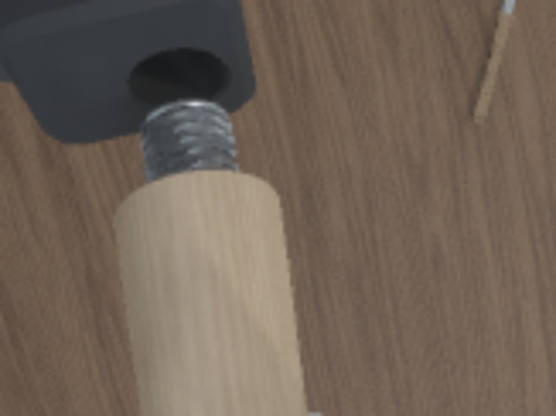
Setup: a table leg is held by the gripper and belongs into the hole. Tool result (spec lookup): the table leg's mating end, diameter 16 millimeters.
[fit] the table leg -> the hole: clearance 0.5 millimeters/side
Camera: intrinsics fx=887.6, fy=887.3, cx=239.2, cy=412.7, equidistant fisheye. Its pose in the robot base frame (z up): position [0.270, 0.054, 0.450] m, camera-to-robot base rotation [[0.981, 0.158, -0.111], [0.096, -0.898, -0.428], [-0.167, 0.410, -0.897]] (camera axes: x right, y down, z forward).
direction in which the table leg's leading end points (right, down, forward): [-0.14, -0.95, 0.27]
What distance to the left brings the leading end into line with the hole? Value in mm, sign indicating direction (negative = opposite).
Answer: 0.2
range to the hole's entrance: 15.4 cm
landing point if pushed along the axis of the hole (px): (181, 98)
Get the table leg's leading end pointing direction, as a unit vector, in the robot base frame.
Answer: [-0.31, 0.73, -0.61]
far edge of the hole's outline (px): (182, 110)
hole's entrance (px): (178, 82)
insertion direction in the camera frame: [-0.14, -0.95, 0.27]
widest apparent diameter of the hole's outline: 100 px
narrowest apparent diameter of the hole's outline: 59 px
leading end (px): (185, 124)
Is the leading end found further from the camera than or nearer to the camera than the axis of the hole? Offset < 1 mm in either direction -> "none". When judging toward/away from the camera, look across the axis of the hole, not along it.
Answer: further
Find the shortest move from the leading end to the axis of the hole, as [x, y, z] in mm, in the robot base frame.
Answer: [0.0, 3.1, 3.7]
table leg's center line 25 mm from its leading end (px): (202, 251)
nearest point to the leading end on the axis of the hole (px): (181, 108)
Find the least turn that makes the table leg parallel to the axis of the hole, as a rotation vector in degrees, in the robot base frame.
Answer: [0, 0, 0]
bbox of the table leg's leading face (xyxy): [143, 99, 226, 147]
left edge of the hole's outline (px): (129, 89)
